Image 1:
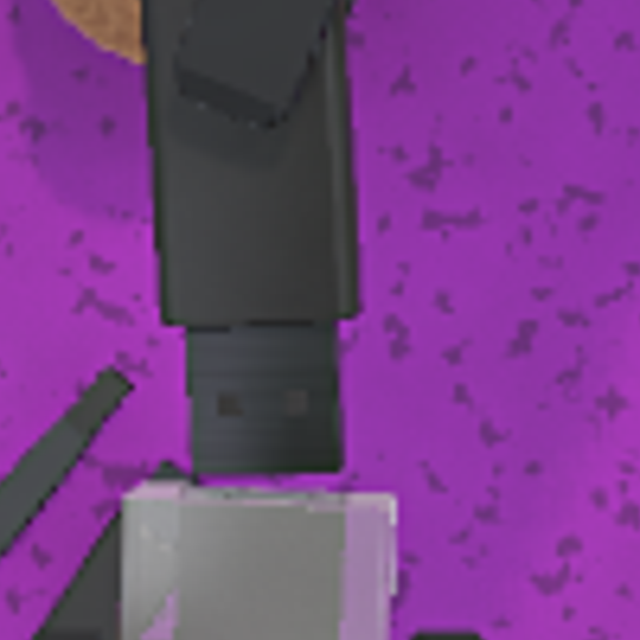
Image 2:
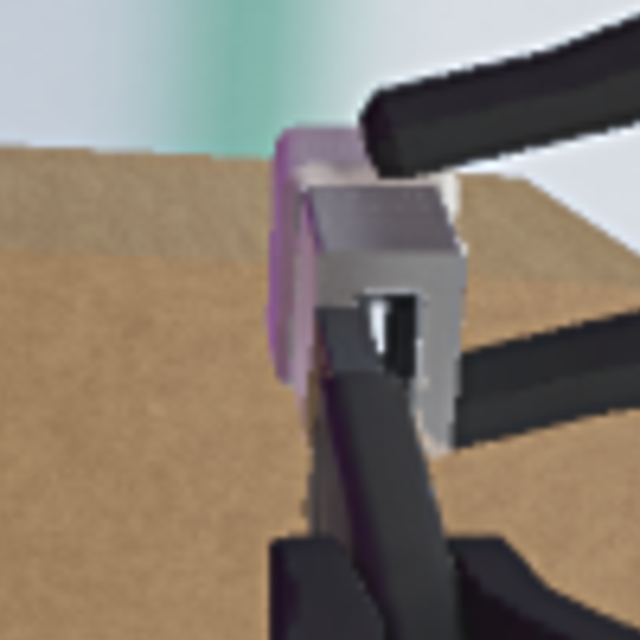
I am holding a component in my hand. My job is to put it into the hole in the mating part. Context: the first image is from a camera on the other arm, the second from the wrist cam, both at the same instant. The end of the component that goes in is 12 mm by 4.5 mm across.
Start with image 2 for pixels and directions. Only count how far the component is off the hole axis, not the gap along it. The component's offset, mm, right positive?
-4.5 mm

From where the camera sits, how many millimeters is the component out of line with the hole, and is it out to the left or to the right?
4.5 mm, to the left

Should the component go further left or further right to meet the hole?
right

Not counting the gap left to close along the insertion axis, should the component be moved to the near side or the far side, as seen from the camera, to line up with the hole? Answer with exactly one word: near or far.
far

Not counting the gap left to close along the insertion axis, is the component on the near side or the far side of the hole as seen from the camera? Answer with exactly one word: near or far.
near

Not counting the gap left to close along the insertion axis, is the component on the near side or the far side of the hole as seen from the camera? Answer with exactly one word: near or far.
near

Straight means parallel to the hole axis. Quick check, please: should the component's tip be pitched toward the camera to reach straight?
No

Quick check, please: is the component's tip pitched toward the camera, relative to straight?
Yes
